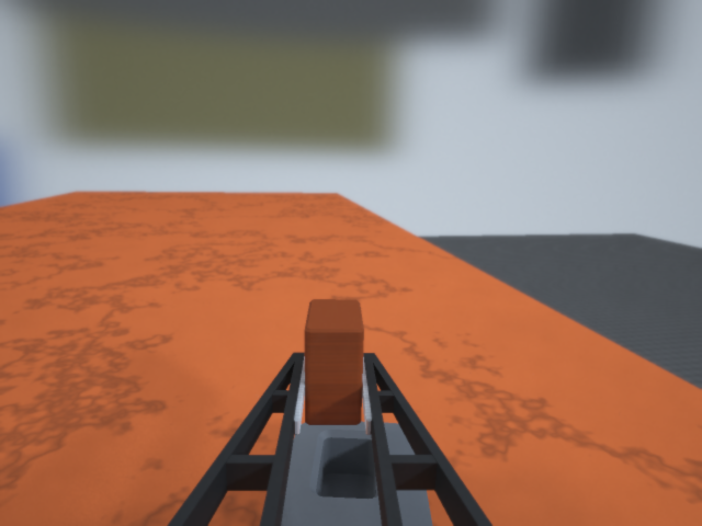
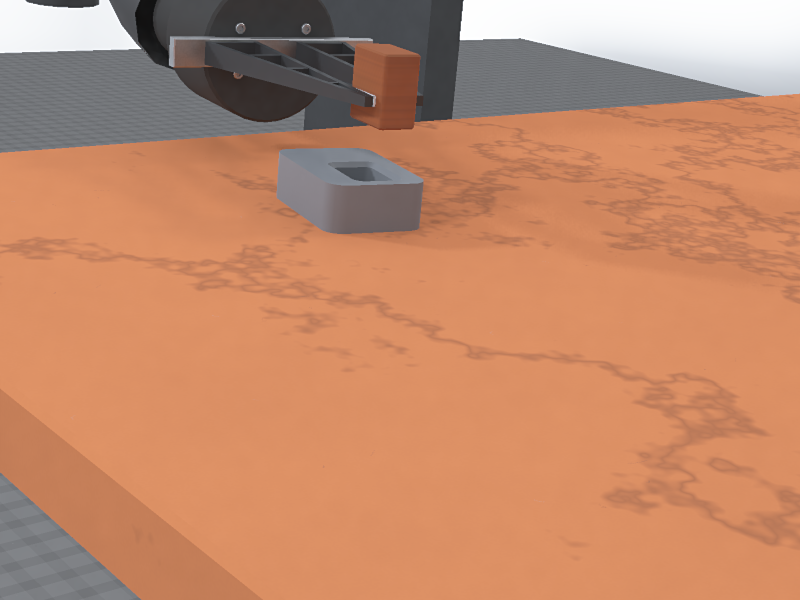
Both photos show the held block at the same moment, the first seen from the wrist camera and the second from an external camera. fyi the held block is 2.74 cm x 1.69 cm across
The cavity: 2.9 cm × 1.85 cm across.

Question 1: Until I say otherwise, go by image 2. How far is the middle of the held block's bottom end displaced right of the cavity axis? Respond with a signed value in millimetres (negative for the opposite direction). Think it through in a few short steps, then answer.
Bottom at (381, 123), cavity at (364, 171)
Gap along the axis ≈ 20.7 mm
Pushed straight in, it lands at (377, 171)
Its miss has a component of 12.7 px right
Scale that way ≈ 2.39 px/mm
Offset = 12.7 / 2.39 = 5.3 mm
=> 5.3
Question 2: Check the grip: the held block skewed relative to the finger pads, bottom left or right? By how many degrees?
0°
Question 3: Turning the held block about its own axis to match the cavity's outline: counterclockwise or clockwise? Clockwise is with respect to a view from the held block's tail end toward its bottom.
clockwise
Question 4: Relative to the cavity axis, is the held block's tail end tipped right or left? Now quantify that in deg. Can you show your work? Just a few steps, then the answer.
Bottom at (381, 123)
30 mm back along its center line: (387, 50)
If it were straight, that would be at (387, 50)
The difference has a component of 0.0 px right
At about 2.45 px/mm, that's 0.0 / 2.45 = 0.0 mm
Its tail end leans asin(0.0 / 30) = 0° that way
=> 0°
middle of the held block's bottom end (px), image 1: (333, 401)
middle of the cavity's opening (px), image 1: (347, 460)
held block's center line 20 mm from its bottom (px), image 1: (334, 344)
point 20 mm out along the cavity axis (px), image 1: (349, 406)
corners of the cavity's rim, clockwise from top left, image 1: (324, 432), (374, 434), (376, 494), (314, 491)
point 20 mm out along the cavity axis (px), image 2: (368, 124)
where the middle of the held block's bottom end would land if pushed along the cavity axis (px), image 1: (332, 456)
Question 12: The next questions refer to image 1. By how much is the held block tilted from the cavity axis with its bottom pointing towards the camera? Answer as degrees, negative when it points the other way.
0
